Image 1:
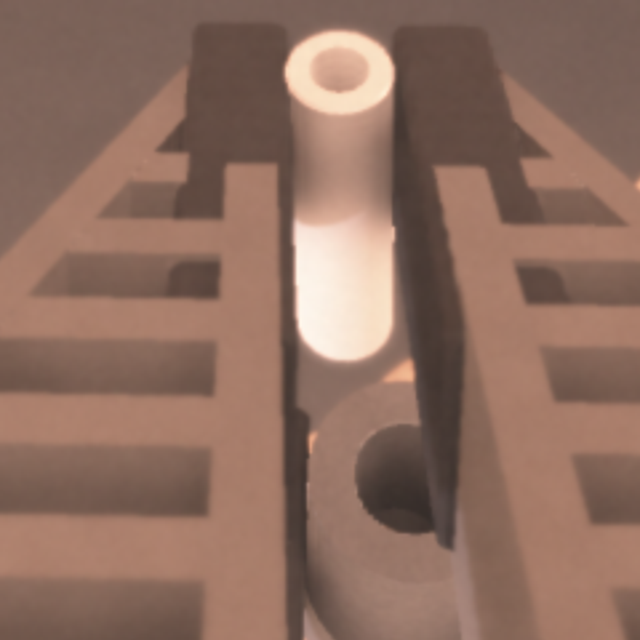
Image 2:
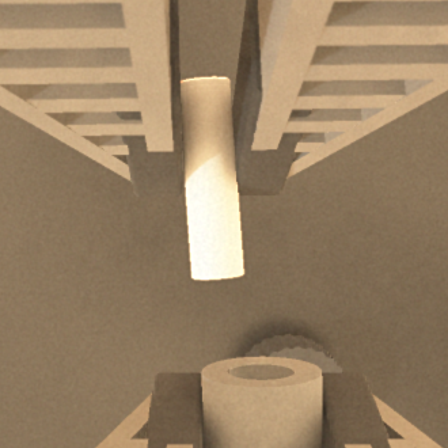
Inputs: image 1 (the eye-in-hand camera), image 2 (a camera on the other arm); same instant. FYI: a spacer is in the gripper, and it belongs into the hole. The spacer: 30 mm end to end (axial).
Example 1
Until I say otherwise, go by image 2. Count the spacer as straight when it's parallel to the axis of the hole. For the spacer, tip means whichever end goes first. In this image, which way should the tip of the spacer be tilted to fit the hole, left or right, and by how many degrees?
Left, 3 degrees

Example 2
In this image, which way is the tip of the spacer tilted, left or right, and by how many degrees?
Right, 3 degrees

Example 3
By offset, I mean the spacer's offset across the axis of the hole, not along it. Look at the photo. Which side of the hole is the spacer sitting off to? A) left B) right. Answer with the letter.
A

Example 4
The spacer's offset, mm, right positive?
-6 mm

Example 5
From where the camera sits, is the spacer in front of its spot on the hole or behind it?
behind

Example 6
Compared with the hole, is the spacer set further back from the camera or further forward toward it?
Further back

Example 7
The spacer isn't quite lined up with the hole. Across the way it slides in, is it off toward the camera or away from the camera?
away
